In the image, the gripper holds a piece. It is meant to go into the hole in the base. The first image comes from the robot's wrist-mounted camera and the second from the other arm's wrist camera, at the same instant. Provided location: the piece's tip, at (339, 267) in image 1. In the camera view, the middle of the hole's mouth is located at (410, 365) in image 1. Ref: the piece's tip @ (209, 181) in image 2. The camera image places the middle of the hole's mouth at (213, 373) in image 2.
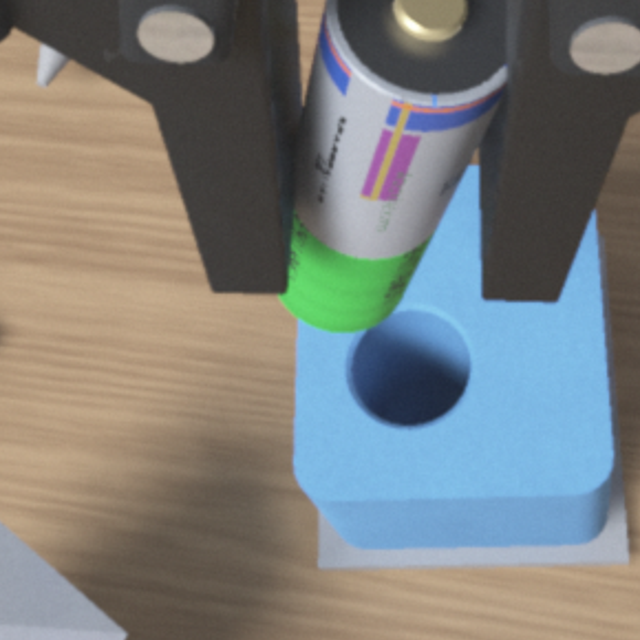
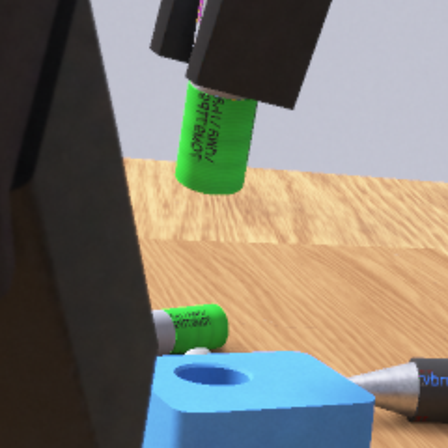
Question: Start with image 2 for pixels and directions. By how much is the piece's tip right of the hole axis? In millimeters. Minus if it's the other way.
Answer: -3.5
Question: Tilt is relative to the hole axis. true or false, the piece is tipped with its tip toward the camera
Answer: false
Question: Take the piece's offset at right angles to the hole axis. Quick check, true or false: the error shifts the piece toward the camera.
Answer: False
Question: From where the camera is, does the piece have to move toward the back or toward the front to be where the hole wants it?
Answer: front
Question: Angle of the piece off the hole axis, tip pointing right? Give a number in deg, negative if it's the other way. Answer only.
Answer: -5
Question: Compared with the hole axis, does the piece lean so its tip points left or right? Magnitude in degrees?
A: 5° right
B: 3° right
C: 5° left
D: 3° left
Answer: C
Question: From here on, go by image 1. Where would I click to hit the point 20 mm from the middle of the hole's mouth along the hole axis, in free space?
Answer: (390, 312)
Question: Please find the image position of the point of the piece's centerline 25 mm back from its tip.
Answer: (375, 164)
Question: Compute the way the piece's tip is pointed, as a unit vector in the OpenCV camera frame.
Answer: [-0.14, 0.41, 0.90]
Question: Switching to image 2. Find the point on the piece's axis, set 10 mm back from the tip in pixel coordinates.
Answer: (216, 136)
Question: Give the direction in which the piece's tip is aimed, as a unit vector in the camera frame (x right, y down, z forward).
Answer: [-0.21, 0.82, 0.53]
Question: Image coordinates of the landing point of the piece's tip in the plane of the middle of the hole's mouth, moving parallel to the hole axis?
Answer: (197, 371)
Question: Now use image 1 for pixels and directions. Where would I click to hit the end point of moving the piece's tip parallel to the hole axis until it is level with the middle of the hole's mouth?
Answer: (389, 386)
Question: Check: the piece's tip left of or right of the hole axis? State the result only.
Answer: Left
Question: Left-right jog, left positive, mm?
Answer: -3.4 mm
